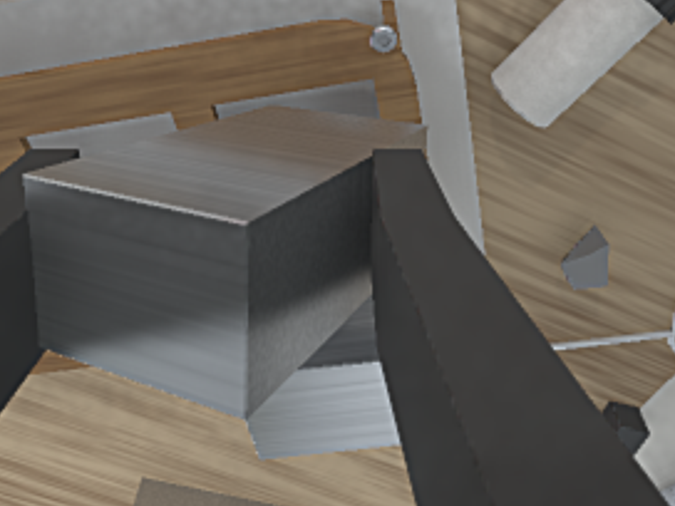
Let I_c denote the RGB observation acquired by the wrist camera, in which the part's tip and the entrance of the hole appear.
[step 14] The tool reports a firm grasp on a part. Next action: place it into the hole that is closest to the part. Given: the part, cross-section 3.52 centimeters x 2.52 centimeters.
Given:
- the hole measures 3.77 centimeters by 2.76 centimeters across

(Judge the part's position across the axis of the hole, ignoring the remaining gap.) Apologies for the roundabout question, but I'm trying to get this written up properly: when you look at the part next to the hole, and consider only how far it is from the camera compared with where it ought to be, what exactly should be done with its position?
Move it farther from the camera
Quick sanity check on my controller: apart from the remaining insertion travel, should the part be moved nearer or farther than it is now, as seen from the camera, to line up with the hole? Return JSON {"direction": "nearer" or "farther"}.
{"direction": "farther"}
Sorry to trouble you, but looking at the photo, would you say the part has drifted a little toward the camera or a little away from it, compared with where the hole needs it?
toward
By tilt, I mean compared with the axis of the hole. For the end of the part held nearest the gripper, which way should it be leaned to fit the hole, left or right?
right
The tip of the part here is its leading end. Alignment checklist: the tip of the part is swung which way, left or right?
right
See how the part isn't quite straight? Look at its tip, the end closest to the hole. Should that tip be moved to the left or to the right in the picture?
Left
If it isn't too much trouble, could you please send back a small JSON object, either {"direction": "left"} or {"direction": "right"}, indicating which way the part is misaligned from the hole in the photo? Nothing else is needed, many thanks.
{"direction": "right"}
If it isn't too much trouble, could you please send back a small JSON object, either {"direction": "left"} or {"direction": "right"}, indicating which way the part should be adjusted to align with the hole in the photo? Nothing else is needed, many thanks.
{"direction": "left"}
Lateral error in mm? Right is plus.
9.3 mm
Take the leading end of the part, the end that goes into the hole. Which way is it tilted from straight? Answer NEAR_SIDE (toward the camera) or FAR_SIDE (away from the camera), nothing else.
FAR_SIDE
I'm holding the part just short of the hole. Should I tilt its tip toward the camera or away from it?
Toward the camera.
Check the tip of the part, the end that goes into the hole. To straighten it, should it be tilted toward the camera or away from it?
Toward the camera
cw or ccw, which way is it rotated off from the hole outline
cw
